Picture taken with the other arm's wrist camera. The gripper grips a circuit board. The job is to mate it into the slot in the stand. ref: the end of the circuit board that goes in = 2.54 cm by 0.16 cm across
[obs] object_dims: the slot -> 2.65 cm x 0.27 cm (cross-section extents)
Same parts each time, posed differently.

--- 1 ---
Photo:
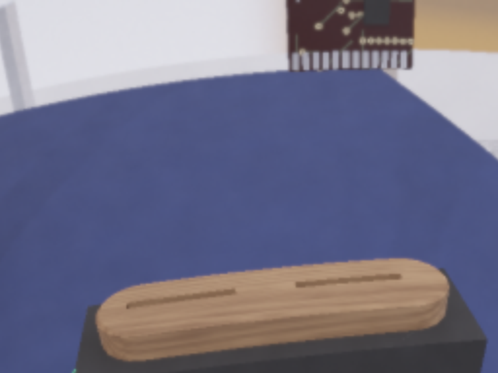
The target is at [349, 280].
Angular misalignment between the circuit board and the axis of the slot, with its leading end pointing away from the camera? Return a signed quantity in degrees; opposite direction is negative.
-0.4

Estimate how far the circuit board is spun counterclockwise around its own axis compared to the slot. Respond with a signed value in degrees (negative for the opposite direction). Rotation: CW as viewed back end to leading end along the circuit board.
0.0

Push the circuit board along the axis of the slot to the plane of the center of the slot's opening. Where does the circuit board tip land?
[348, 280]

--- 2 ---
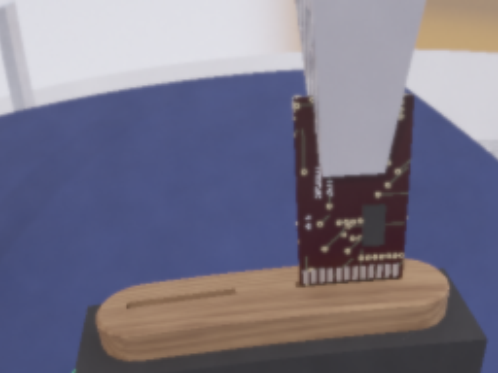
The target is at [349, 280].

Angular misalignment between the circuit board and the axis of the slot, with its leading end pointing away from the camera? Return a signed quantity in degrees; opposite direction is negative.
-0.1

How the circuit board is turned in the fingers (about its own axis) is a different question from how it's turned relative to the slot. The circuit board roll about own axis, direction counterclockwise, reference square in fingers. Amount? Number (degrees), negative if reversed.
0.0

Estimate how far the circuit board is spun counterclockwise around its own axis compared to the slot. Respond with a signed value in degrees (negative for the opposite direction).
0.0

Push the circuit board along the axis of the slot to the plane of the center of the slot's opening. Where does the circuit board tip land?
[351, 279]

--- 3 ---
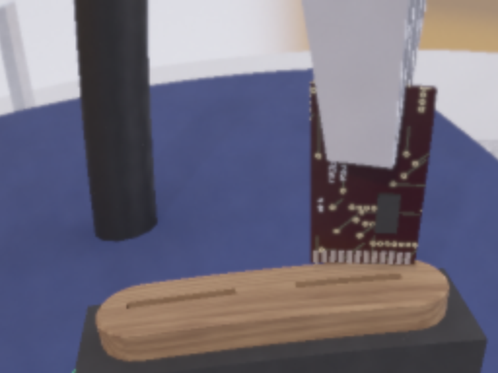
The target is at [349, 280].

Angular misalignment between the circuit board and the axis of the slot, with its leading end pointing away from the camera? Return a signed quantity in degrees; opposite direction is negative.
6.2

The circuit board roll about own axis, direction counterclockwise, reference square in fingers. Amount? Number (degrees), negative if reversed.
17.1

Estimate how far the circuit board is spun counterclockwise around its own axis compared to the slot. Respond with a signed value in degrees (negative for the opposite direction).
-9.2

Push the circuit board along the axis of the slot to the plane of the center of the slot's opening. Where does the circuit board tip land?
[361, 275]

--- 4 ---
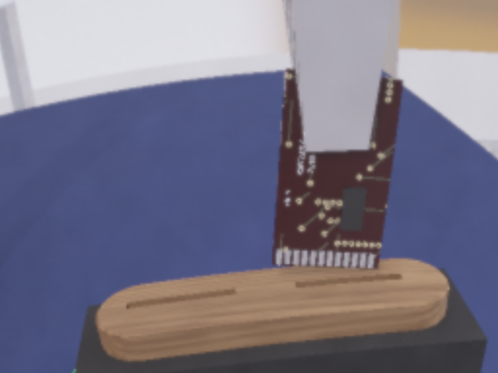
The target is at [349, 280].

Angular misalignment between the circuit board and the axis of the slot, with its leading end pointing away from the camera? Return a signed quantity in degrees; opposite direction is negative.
-9.7

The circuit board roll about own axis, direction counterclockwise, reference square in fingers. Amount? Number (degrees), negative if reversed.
-0.5

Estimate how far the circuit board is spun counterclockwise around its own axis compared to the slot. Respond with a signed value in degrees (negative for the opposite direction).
-1.8

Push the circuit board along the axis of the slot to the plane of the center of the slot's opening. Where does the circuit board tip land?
[325, 281]

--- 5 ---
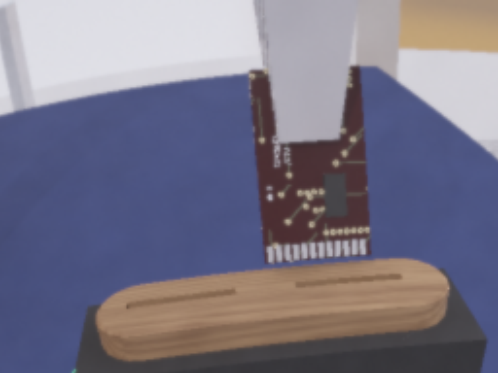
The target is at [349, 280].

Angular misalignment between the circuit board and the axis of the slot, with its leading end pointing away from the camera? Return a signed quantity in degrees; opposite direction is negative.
-21.0

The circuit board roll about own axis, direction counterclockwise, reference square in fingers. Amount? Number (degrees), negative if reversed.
-0.1

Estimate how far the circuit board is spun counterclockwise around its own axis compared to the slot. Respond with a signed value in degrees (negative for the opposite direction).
0.6

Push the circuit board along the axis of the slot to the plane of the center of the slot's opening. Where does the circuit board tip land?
[318, 279]

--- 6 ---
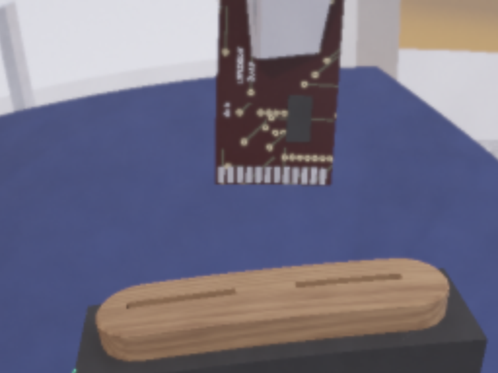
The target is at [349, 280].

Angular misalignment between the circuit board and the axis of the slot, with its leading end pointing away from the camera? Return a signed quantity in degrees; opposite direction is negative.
-10.4

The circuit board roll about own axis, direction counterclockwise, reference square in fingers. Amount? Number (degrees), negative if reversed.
-26.2

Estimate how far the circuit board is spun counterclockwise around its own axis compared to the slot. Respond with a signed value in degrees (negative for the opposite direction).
-1.3

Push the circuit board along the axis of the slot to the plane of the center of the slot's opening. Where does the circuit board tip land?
[278, 283]

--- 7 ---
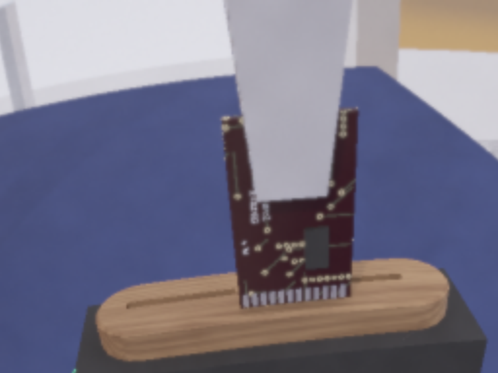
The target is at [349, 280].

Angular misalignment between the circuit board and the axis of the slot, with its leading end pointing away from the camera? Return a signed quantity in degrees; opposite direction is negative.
5.7

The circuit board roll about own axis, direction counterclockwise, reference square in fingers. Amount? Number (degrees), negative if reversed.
0.0

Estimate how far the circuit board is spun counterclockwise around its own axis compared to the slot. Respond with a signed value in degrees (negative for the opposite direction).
0.0

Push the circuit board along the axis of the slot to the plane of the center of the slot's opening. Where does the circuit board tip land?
[295, 304]

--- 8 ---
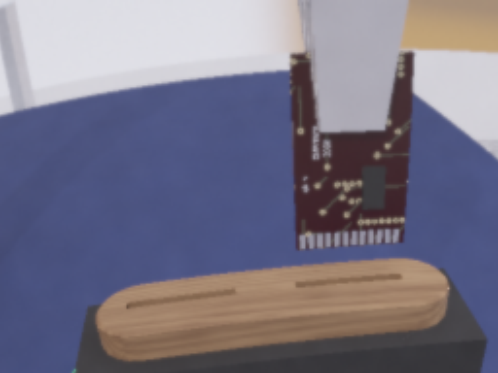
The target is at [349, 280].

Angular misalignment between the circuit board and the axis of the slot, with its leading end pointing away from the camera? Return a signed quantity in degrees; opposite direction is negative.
0.0

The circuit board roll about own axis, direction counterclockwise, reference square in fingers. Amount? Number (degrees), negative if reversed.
0.0

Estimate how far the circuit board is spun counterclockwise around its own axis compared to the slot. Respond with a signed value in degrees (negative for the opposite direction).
0.0

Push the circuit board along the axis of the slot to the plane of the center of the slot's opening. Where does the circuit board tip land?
[349, 280]
